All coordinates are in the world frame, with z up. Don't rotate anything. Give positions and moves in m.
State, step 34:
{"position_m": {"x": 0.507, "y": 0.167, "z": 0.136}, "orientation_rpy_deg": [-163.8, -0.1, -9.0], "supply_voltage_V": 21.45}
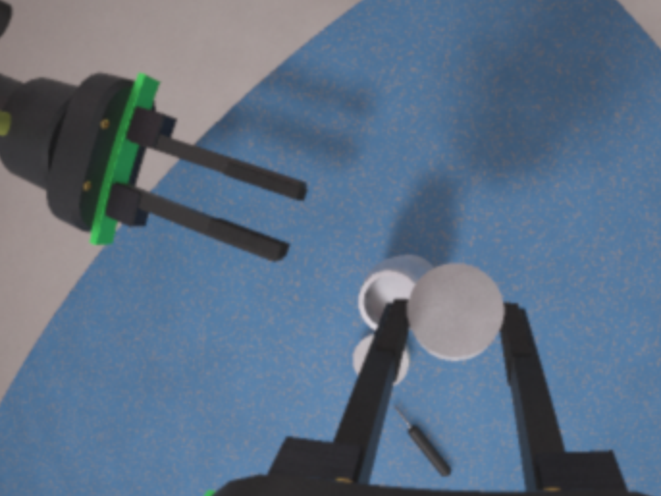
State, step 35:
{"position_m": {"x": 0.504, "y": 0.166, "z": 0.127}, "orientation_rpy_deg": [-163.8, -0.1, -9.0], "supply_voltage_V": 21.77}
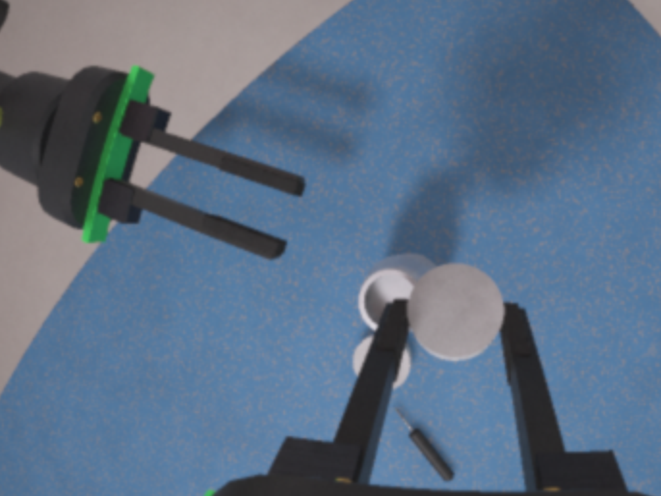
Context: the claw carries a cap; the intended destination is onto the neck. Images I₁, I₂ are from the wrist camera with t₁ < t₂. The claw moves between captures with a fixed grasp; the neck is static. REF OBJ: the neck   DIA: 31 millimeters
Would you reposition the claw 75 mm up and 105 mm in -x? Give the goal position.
{"x": 0.399, "y": 0.166, "z": 0.202}
